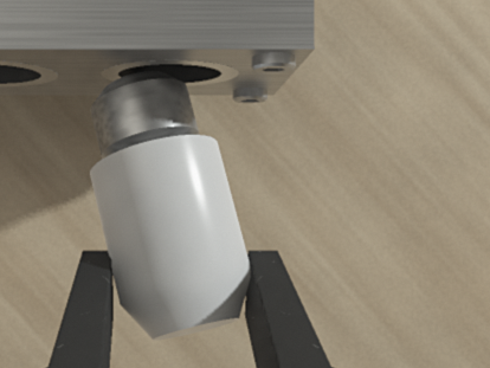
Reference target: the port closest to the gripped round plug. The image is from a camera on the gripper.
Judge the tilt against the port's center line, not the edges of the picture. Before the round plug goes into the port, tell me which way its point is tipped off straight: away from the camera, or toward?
Away
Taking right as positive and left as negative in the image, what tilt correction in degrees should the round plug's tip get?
13°
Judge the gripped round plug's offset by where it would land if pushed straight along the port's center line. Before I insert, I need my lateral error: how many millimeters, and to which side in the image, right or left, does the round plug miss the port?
6 mm, left
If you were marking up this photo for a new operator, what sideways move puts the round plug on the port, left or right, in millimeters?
Right, 6 mm
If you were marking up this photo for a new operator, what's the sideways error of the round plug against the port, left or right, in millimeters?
Left, 6 mm
